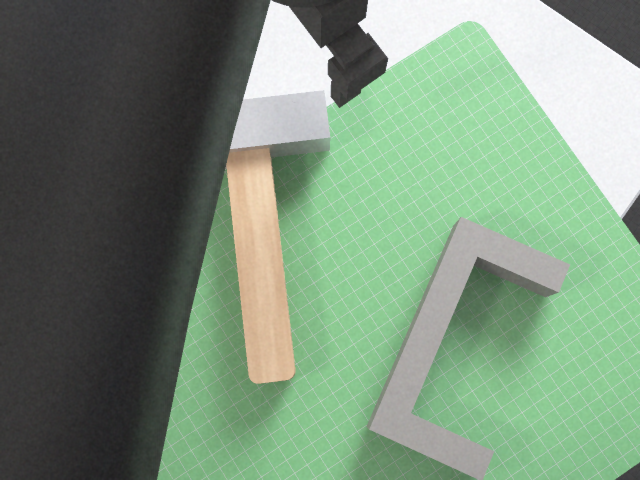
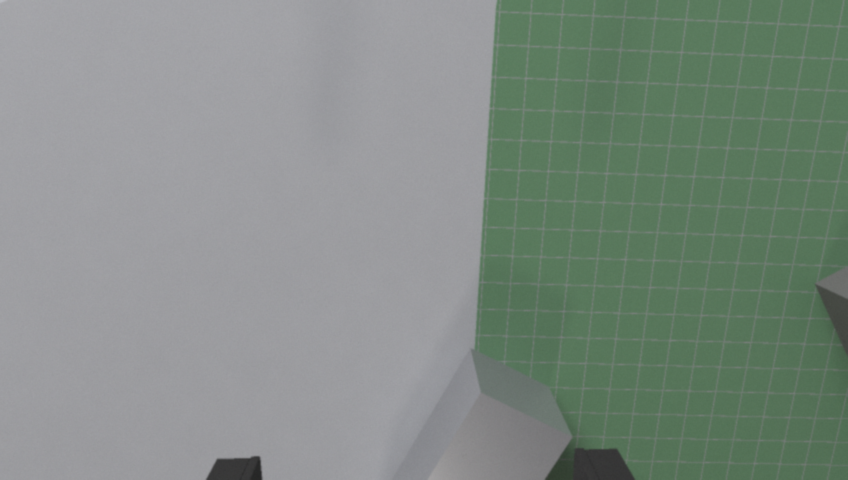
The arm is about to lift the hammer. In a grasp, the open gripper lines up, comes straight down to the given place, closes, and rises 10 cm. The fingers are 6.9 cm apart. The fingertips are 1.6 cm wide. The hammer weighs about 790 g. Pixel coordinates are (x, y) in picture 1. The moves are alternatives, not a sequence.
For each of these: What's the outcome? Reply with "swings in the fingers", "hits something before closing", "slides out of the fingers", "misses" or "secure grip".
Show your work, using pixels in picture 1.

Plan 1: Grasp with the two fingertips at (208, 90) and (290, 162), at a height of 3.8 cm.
Way in: clear.
Between the pads: nothing. They close 0.6 cm short of it.
Answer: misses

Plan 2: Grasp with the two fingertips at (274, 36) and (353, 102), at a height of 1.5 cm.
Way in: clear.
Between the pads: nothing. They close 0.3 cm to the side of it.
Answer: misses
